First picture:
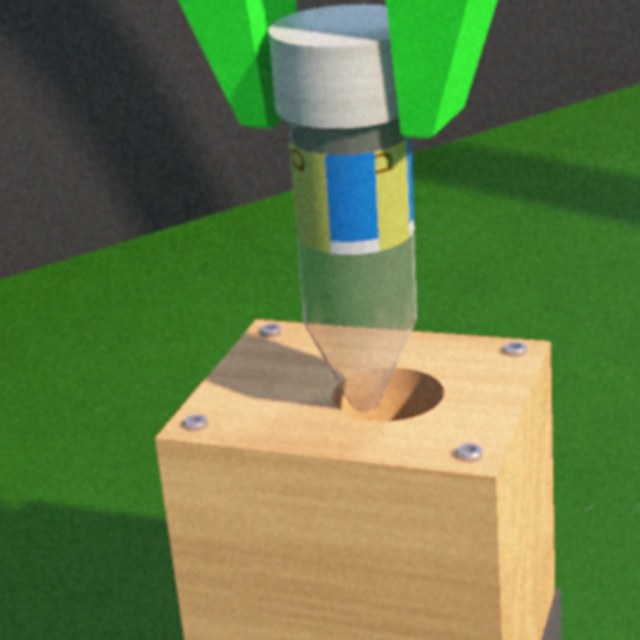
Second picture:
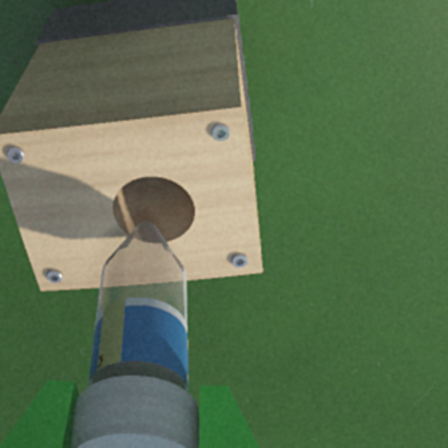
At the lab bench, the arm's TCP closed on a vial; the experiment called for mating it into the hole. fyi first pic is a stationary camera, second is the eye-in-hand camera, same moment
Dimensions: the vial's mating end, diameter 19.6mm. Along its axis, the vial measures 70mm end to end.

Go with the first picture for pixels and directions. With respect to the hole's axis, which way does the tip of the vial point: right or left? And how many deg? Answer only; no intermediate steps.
left, 1°

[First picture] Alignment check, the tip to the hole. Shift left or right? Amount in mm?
right, 4 mm

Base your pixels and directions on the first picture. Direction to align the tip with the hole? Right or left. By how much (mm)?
right, 4 mm

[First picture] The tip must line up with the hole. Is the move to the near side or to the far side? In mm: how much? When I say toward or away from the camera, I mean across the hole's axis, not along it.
far side, 4 mm

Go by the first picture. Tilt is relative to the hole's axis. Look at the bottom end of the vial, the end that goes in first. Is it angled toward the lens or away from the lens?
away
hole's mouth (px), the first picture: (387, 393)
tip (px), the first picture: (364, 404)
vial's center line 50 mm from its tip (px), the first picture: (349, 141)
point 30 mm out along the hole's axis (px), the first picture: (377, 240)
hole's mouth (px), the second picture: (153, 210)
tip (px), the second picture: (146, 229)
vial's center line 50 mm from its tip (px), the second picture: (138, 386)
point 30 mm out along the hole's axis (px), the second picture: (144, 292)
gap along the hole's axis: 0 mm
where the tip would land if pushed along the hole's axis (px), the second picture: (146, 228)
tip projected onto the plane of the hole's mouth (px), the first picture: (364, 405)

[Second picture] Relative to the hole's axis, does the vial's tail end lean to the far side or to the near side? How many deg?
far side, 2°

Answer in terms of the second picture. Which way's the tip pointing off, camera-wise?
Toward the camera.
